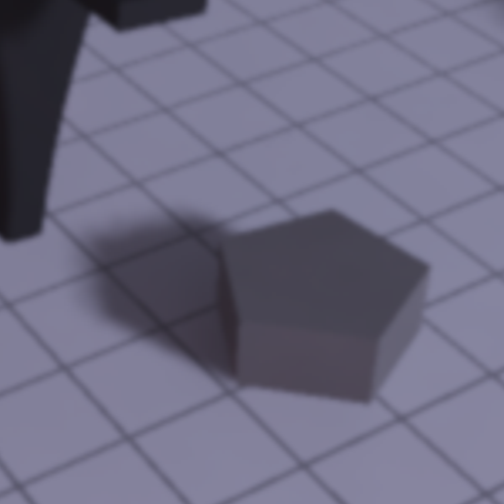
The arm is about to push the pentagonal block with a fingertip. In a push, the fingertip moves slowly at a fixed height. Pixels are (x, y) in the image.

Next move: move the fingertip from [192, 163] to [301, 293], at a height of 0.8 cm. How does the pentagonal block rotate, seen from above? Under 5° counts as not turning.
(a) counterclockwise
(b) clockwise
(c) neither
c
